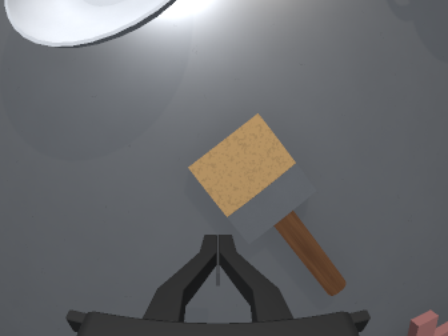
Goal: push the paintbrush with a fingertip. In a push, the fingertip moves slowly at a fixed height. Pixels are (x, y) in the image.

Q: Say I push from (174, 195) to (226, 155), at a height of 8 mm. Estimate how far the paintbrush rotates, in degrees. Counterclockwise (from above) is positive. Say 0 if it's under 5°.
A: -19
